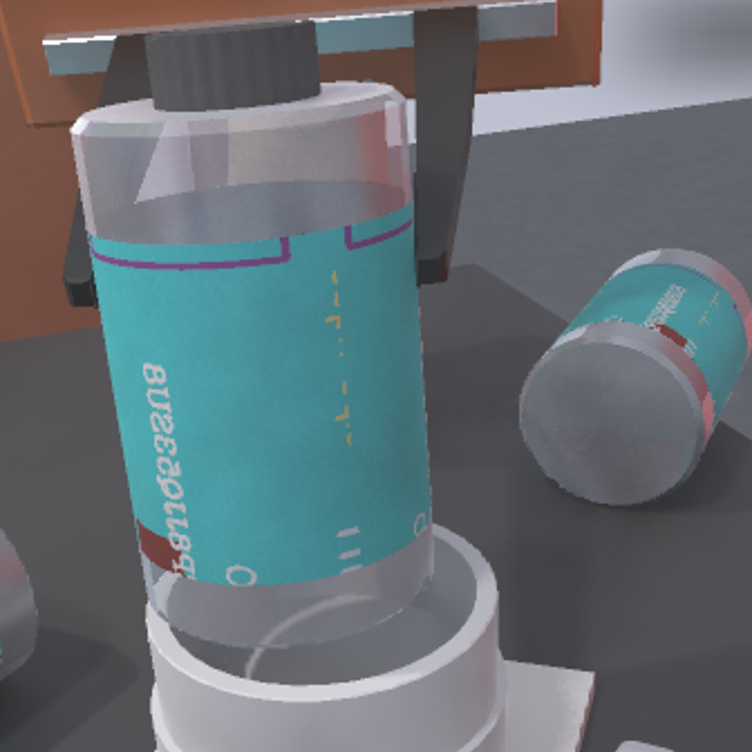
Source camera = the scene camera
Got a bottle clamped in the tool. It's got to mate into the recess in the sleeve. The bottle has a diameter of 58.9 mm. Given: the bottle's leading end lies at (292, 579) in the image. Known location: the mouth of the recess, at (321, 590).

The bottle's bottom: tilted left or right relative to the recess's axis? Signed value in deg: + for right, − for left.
+1
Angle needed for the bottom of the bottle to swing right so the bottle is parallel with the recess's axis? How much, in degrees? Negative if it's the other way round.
-1
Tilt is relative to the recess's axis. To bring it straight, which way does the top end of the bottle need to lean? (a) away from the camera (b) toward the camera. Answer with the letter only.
b
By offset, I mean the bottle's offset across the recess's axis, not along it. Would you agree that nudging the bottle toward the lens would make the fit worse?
Yes
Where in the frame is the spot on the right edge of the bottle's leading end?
(424, 564)
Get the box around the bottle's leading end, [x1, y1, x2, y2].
[159, 522, 424, 648]
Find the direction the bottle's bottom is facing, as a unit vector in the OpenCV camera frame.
[0.08, 0.92, 0.38]
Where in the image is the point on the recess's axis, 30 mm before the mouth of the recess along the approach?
(310, 462)
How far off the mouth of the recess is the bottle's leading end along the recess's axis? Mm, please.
5 mm
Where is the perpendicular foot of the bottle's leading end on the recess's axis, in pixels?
(320, 571)
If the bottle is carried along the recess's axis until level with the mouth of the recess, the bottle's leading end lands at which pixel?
(294, 598)
